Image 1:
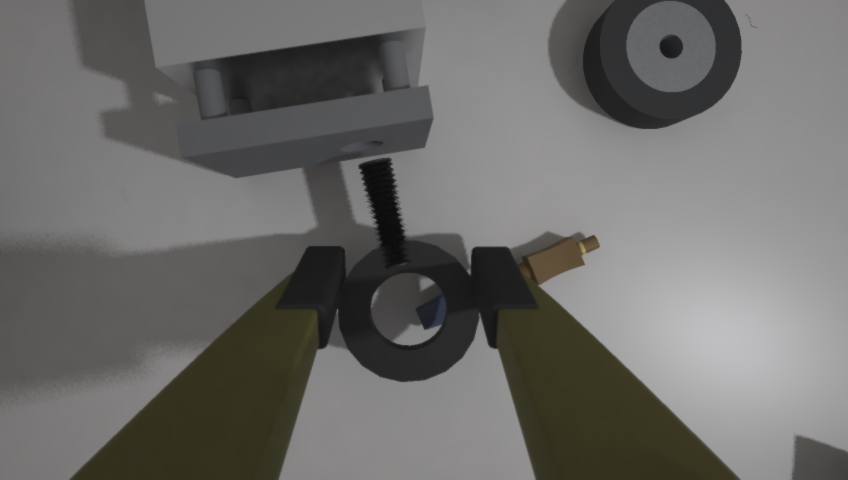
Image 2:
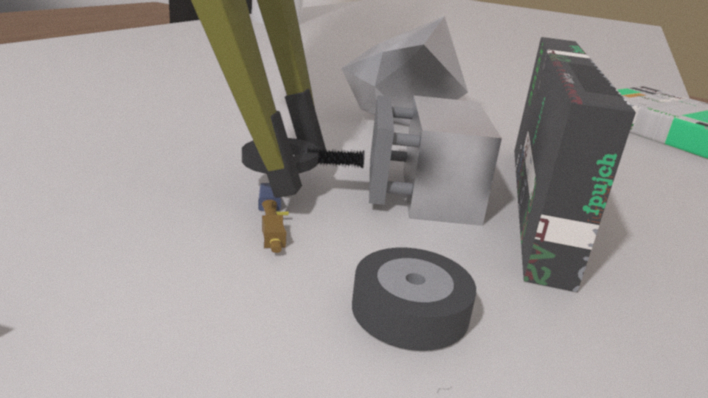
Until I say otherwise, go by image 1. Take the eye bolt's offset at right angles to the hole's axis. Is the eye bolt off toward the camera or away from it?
away

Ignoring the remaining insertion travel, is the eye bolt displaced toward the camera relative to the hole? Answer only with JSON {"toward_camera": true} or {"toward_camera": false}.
{"toward_camera": false}

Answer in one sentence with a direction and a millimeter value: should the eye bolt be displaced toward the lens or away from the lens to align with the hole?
It should be displaced 1 mm toward the lens.

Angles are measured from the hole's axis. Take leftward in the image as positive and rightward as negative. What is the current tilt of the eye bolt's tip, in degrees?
3°

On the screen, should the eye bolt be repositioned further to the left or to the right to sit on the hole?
It should be repositioned further to the left.

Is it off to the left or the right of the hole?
right

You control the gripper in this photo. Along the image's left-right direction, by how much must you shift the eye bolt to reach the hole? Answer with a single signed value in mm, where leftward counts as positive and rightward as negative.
+2 mm

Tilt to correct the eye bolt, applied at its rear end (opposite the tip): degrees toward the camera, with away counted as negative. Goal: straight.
2°
